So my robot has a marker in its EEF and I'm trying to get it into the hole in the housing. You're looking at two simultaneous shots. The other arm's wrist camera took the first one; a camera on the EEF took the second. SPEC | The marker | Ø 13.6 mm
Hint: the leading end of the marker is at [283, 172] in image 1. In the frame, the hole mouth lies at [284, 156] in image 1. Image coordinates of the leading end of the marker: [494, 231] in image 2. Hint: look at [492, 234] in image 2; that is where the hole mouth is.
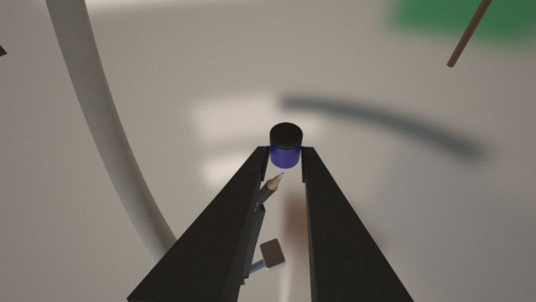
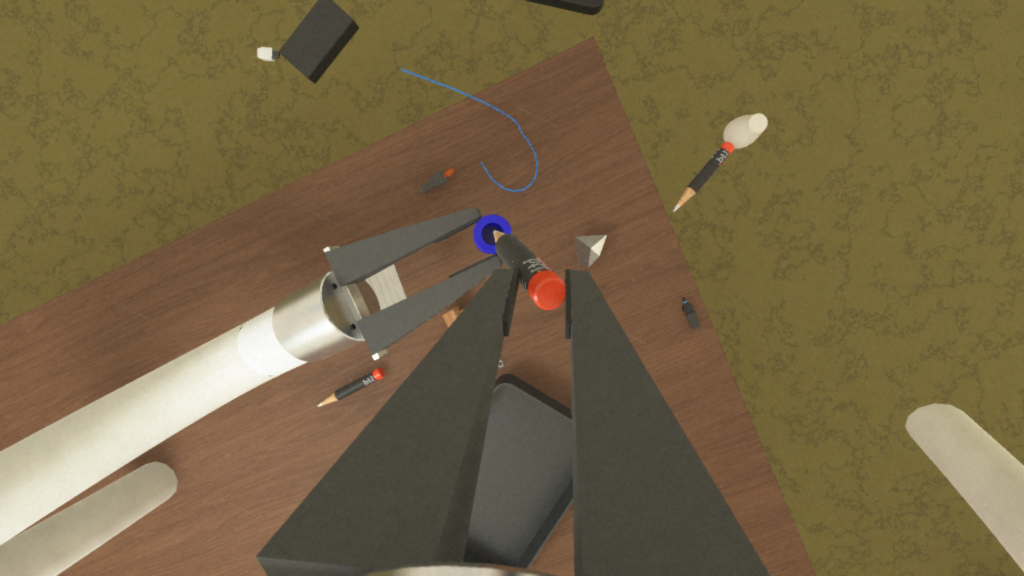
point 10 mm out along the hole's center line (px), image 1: [284, 163]
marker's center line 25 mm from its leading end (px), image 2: [505, 243]
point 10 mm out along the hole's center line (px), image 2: [493, 232]
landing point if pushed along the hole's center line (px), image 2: [492, 234]
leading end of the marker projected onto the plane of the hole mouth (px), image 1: [284, 156]
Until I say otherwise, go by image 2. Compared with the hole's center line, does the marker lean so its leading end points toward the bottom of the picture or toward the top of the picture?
up
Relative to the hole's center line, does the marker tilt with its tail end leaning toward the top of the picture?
no
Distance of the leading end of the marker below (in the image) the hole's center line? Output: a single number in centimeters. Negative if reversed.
0.02
